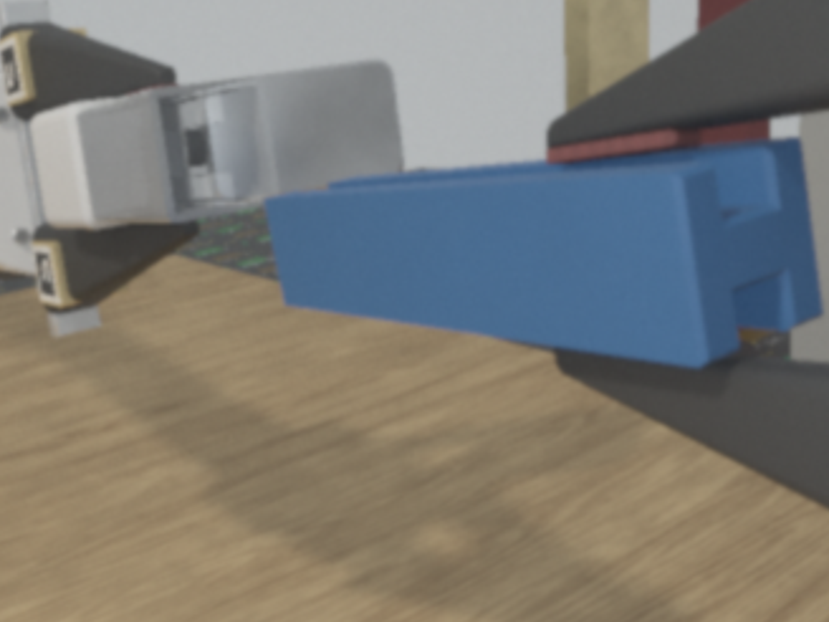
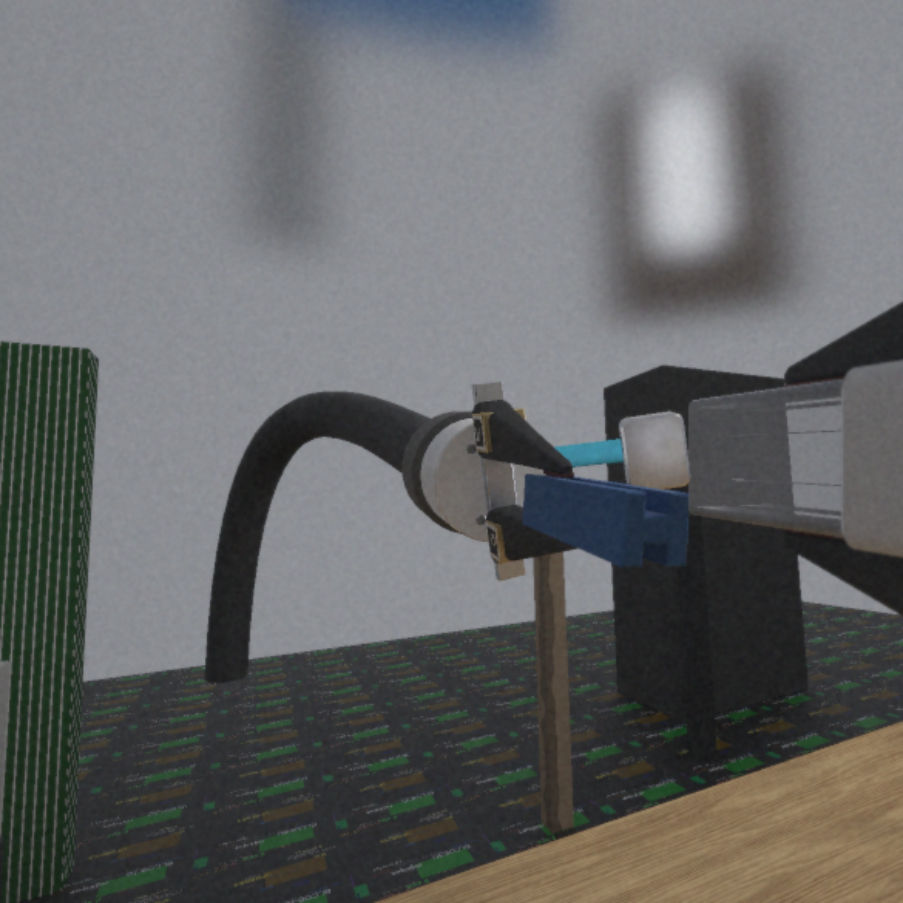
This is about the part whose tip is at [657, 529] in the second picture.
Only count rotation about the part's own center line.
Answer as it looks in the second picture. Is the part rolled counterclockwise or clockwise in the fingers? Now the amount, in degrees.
12 deg clockwise

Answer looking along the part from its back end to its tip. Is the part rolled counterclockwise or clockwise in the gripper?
Counterclockwise

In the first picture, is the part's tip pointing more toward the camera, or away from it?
Away

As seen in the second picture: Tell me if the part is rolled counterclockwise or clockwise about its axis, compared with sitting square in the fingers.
Clockwise
